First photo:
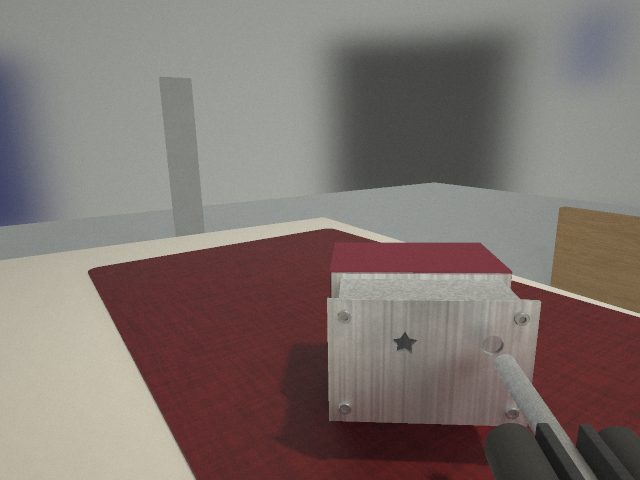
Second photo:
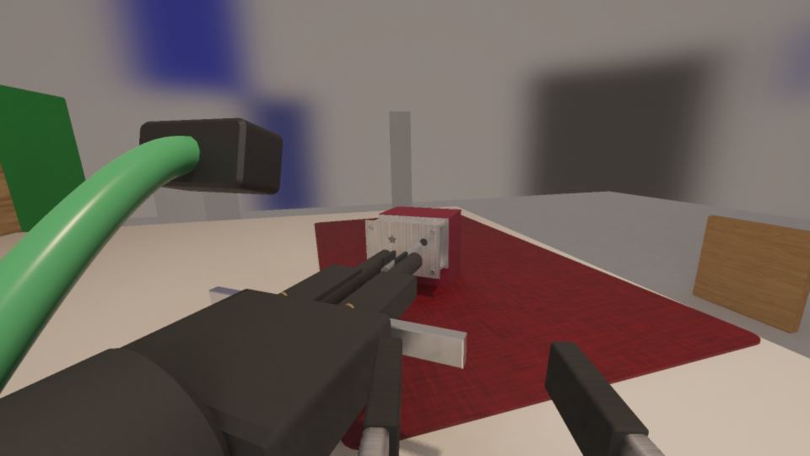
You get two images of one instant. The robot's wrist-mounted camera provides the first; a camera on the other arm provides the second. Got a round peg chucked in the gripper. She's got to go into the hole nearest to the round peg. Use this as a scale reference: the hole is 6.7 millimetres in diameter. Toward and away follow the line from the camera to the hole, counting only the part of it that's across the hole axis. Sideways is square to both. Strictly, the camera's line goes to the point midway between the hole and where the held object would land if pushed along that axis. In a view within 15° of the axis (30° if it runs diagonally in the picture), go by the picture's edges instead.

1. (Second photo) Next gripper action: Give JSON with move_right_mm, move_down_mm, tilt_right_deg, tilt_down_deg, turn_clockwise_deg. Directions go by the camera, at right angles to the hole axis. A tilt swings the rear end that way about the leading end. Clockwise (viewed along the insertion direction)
{"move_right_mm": 0.0, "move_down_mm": 0.1, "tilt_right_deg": 0, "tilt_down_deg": 0, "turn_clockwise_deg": 0}
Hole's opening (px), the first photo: (492, 345)
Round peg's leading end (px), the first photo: (504, 363)
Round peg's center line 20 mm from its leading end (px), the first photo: (531, 405)
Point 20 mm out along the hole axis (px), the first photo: (515, 380)
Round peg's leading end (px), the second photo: (418, 246)
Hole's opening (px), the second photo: (423, 242)
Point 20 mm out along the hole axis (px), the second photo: (414, 249)
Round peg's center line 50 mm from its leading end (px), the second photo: (391, 267)
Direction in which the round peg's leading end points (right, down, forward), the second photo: [0.38, -0.23, 0.90]
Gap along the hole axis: 11 mm
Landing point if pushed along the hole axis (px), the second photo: (423, 242)
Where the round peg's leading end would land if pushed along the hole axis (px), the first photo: (492, 345)
